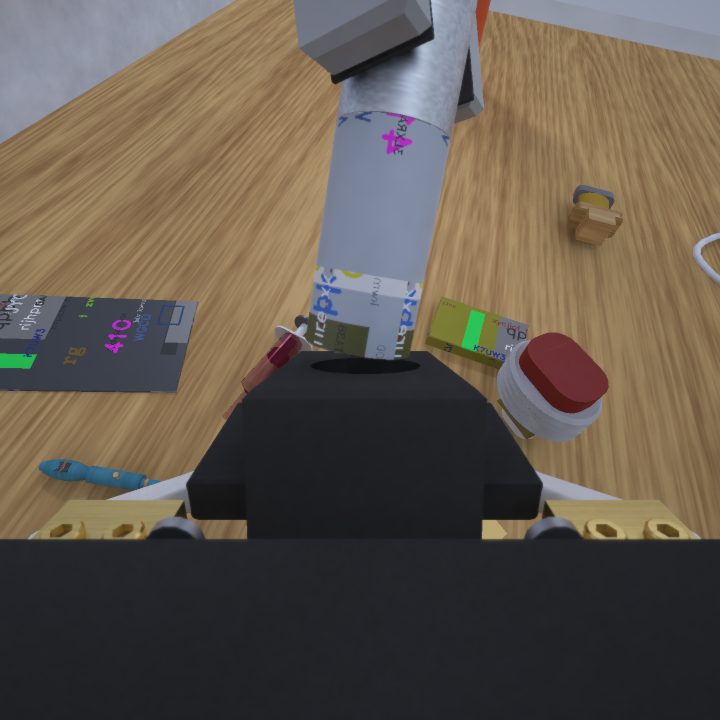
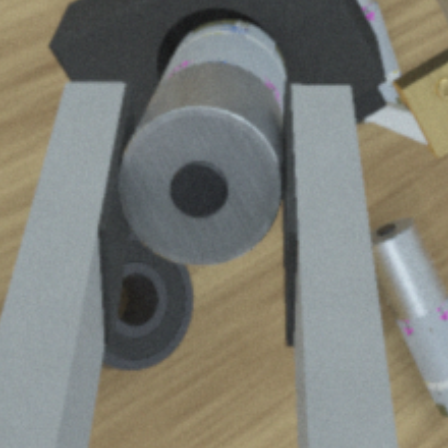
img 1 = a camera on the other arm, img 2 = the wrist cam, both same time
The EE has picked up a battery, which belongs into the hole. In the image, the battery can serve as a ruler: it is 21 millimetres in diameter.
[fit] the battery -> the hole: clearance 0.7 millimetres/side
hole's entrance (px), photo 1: [365, 364]
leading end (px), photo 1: [357, 347]
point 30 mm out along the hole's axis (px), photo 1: [365, 213]
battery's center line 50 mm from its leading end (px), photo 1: [402, 74]
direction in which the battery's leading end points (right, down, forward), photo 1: [-0.17, 0.97, 0.20]
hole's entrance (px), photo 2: [217, 65]
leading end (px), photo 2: [228, 77]
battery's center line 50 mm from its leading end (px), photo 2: [210, 147]
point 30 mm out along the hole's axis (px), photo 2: [210, 133]
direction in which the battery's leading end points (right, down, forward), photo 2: [0.02, -0.19, 0.98]
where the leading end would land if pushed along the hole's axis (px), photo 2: [229, 69]
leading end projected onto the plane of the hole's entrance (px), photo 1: [357, 365]

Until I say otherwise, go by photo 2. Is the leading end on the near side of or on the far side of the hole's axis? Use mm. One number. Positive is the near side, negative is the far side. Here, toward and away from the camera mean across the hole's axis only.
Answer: -1

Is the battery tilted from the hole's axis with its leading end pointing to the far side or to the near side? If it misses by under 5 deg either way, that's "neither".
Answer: far side

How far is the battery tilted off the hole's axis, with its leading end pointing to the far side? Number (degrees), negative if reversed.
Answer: +10.1

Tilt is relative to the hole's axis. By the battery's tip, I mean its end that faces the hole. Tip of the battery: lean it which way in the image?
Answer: Left

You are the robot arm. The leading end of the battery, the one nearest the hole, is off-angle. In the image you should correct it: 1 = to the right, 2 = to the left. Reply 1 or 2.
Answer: 2

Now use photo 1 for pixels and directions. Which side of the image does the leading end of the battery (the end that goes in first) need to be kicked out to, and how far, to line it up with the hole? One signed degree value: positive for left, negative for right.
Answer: -9.5°

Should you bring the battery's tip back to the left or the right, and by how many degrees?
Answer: The right, 9.5°

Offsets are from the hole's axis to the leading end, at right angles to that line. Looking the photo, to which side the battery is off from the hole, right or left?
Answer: Left

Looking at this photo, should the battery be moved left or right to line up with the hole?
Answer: It should be moved right.
